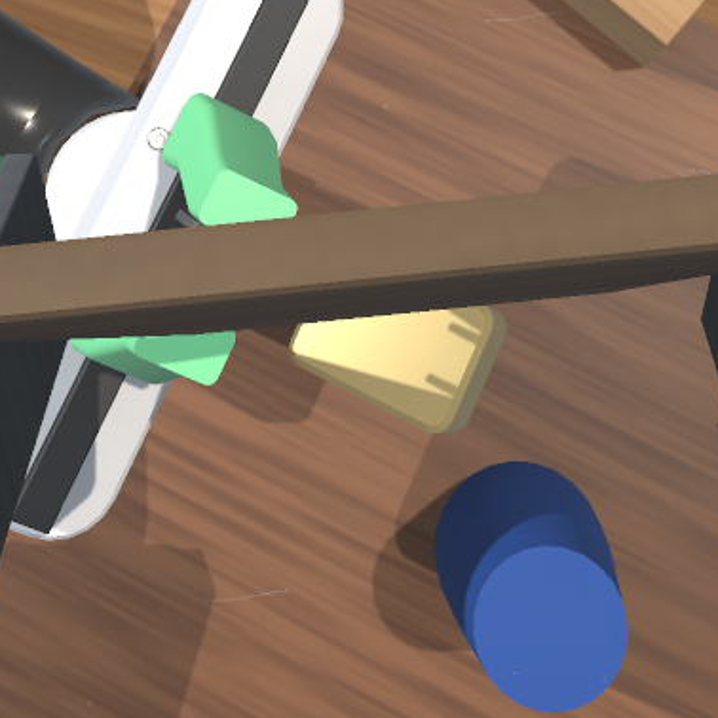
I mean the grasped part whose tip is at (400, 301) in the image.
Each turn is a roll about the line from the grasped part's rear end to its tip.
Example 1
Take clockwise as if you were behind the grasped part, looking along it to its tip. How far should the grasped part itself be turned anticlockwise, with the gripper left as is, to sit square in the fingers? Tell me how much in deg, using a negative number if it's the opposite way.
-6

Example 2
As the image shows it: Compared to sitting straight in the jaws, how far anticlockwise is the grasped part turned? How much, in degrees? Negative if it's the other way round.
6

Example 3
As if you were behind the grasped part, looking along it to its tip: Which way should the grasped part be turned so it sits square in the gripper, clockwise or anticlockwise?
clockwise
